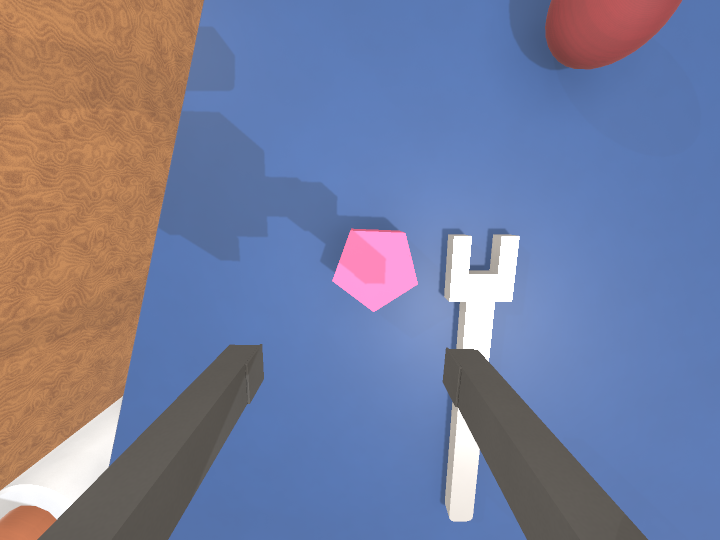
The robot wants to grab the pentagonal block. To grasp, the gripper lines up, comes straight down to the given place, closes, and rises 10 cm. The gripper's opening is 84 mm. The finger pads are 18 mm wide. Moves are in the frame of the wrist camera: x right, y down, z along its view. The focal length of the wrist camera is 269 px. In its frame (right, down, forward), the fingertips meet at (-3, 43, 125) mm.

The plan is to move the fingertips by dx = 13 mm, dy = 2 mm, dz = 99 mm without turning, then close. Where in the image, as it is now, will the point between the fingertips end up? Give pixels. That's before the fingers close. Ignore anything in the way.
(371, 324)

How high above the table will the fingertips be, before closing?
12 mm

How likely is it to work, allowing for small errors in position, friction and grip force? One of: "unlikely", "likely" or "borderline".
unlikely

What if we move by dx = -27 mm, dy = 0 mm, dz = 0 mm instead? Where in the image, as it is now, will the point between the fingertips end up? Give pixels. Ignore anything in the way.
(297, 363)

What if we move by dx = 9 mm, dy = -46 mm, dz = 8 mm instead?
(372, 264)

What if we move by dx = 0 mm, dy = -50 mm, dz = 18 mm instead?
(354, 257)

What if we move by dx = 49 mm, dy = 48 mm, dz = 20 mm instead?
(445, 440)
